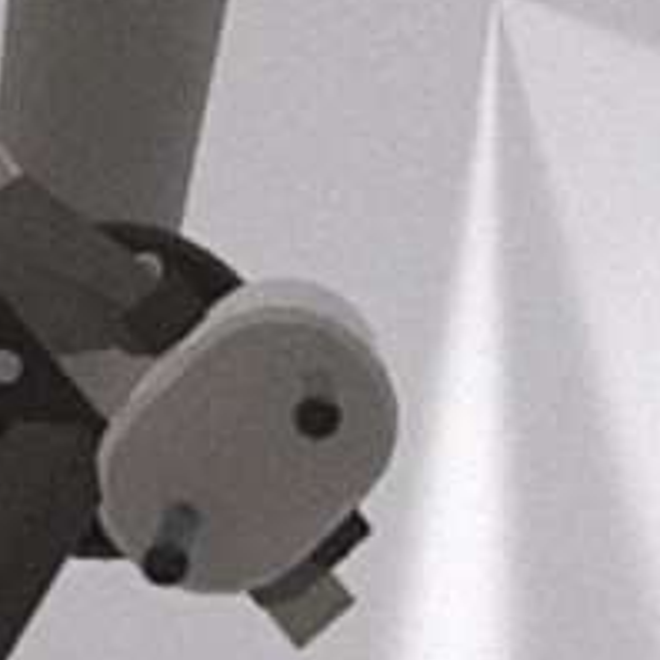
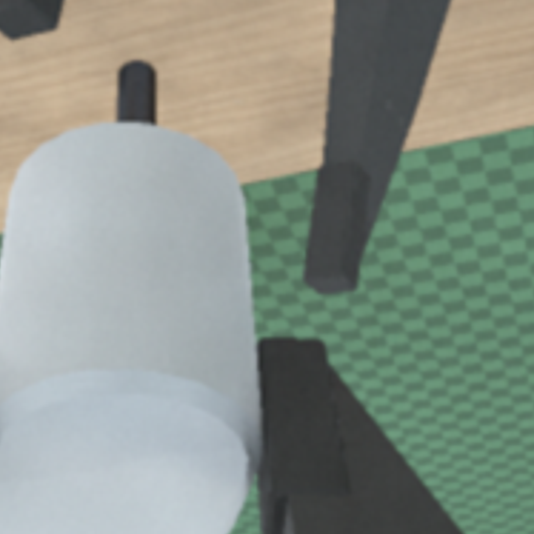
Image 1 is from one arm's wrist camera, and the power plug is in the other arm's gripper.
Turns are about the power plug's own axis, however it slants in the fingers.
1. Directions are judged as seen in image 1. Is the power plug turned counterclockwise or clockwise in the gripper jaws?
counterclockwise
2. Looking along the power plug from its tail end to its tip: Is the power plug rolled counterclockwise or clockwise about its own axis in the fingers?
clockwise
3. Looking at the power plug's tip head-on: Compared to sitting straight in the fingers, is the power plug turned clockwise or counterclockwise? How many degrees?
counterclockwise, 9 degrees
